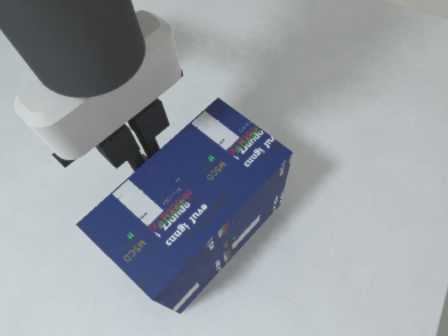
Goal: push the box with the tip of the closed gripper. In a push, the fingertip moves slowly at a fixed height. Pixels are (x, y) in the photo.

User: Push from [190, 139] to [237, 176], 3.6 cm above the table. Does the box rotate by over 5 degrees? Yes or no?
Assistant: Yes
